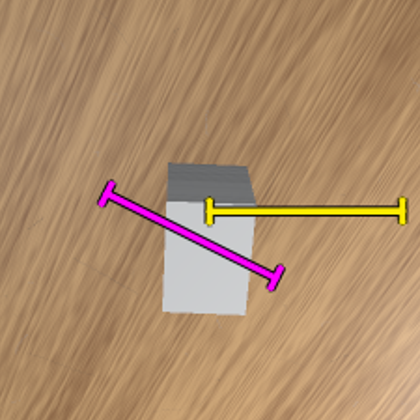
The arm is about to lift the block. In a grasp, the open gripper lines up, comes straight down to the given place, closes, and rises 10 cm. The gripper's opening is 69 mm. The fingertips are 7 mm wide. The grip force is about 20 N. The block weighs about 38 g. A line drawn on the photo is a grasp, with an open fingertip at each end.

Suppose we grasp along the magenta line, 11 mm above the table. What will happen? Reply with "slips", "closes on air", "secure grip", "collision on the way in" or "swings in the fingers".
secure grip
